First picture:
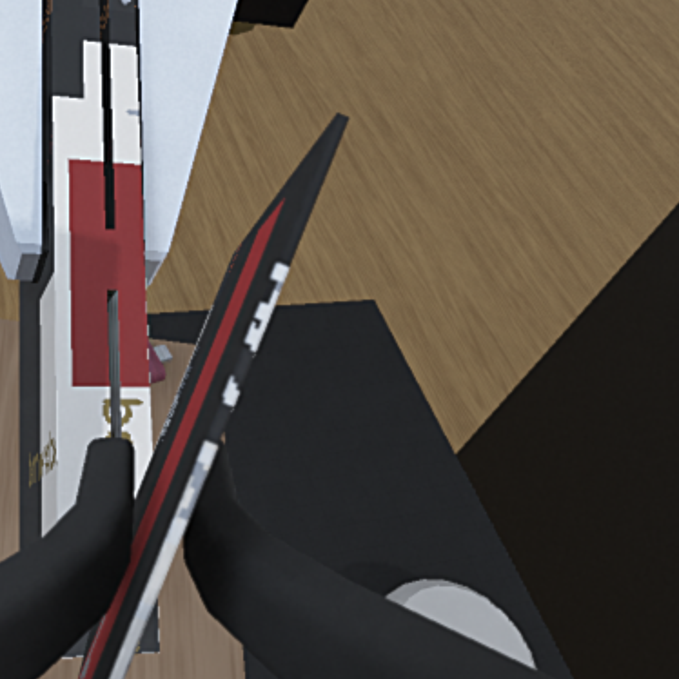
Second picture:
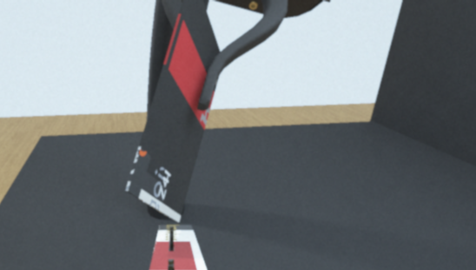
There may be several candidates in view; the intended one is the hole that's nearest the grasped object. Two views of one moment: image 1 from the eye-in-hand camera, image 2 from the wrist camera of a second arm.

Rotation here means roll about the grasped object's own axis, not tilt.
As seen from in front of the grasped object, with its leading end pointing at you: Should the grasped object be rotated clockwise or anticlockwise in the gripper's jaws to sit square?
clockwise
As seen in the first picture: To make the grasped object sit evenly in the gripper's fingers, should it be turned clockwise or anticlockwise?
anticlockwise
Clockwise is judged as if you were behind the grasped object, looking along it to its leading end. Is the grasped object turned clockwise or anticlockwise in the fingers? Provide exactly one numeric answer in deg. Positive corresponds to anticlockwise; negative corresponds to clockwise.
-22
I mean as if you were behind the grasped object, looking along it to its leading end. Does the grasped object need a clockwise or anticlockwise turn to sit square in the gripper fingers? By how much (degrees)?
anticlockwise, 22°
